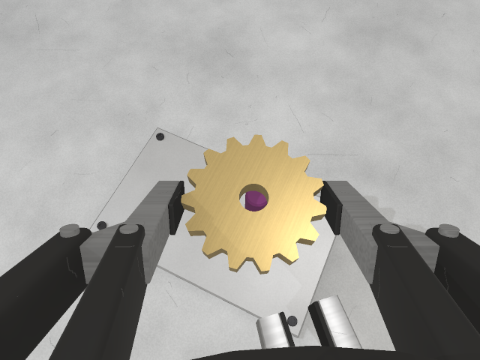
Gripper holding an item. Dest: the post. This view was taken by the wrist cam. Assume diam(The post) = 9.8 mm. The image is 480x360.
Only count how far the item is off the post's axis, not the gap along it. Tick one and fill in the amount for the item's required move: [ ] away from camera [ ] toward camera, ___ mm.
Away from camera, 4.3 mm
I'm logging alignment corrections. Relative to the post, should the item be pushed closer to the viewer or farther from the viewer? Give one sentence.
It should be pushed farther from the viewer.
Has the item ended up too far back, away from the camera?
No
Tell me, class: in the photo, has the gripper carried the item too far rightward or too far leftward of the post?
It has carried it too far leftward.
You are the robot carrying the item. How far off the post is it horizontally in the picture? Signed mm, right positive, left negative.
-1.4 mm
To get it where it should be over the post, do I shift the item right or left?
right
